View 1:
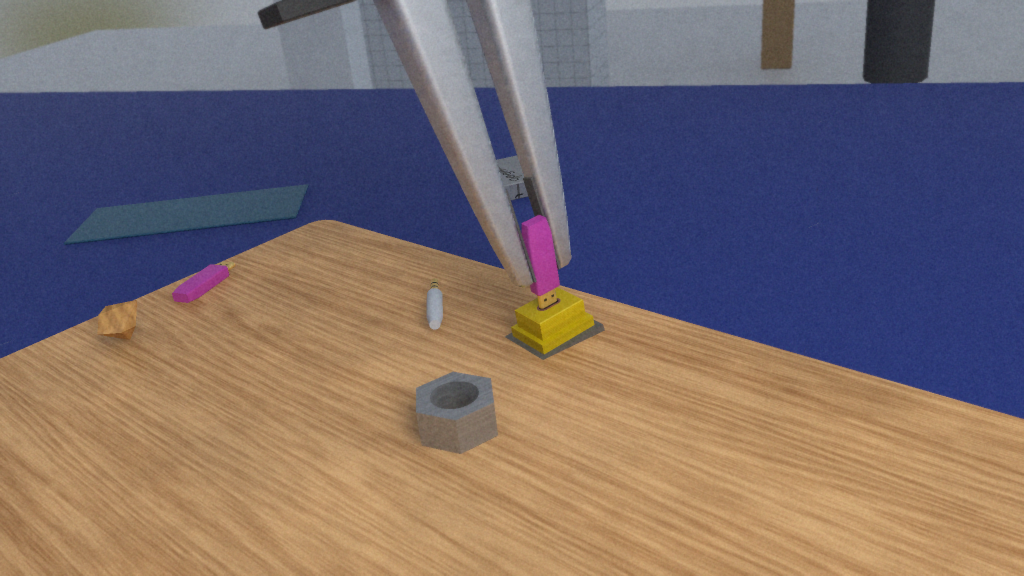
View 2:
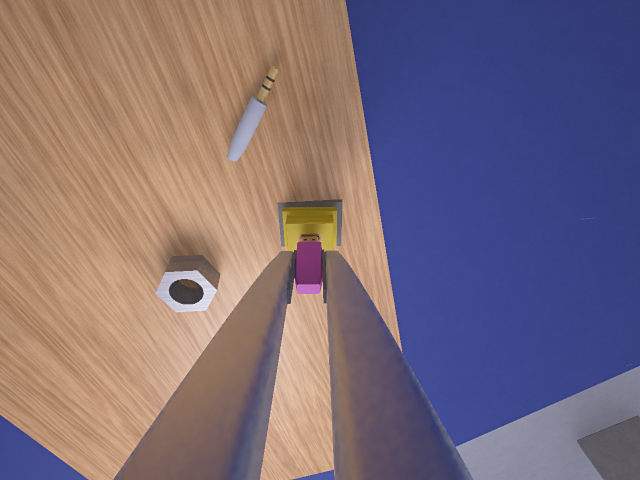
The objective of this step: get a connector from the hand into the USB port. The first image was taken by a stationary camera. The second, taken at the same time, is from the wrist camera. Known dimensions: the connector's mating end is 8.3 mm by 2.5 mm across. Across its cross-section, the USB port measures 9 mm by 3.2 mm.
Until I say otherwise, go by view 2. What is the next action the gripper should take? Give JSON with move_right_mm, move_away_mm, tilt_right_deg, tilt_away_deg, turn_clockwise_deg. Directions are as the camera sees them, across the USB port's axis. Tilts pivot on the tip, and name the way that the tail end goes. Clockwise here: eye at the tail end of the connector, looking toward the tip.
{"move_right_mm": 0.2, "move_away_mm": 0.1, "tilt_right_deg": 0, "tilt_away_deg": 0, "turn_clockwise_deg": 0}
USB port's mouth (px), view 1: [548, 304]
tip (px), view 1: [548, 304]
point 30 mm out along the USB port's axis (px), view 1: [536, 236]
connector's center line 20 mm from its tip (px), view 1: [540, 259]
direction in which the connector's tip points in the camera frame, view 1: [0.17, 0.86, 0.49]
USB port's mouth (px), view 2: [310, 238]
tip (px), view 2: [309, 238]
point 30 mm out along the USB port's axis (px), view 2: [308, 278]
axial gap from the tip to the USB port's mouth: 0.2 mm
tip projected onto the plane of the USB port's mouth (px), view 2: [309, 238]
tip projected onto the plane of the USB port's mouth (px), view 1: [548, 304]
